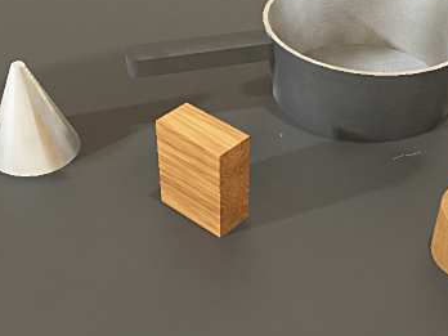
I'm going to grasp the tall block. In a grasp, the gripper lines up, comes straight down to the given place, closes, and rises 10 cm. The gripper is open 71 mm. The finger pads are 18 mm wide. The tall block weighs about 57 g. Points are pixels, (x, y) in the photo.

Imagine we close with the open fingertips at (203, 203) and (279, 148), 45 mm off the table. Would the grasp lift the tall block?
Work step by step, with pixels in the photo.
Way in: clear.
The fingers overlap it by 21 mm from their tips.
Width at the pads: 26 mm
Once gripped, the pads press on it head-on.
Weight: about 57 g
Center of mass: (203, 170), 26 mm horizontally from the middle of where it's gripped
The pads can hold that.
Answer: Yes
